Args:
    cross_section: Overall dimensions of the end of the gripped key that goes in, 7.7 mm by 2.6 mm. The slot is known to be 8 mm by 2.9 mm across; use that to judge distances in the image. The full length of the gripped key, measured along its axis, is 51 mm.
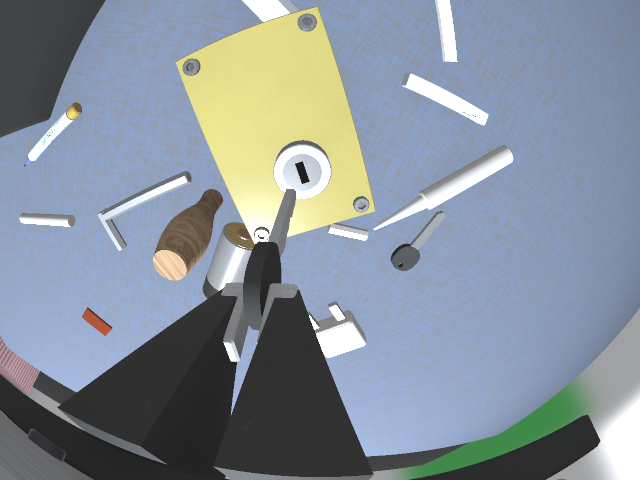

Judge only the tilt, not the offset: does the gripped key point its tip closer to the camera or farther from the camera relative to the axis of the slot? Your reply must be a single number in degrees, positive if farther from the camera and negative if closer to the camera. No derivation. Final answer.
-10.0
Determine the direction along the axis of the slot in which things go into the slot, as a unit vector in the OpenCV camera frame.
[-0.07, -0.52, 0.85]
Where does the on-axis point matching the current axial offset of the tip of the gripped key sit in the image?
(302, 175)
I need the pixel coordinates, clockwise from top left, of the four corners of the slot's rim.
(294, 163), (302, 161), (309, 181), (302, 184)
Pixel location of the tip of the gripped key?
(292, 194)
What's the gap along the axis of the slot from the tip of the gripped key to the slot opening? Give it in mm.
3.2 mm
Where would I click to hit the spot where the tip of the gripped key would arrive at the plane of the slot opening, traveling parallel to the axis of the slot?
(292, 190)
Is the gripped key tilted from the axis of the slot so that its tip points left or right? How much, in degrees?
7.7° right
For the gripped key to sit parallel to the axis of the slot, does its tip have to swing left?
Yes
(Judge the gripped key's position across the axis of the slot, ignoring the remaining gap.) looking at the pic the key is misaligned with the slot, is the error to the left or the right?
to the left
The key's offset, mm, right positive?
-3.3 mm
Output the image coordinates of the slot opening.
(302, 172)
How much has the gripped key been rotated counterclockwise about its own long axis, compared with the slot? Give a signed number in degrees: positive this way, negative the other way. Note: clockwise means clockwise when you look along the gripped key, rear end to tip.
-16.7
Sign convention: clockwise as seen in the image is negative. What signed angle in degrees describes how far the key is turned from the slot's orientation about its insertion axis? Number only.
-16.7
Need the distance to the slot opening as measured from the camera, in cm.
9.6 cm
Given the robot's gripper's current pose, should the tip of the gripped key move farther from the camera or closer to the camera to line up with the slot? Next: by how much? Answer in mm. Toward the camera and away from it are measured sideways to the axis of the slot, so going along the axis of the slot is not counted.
6.9 mm closer
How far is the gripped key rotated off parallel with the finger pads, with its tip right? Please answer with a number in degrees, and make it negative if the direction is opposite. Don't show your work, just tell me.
4.6
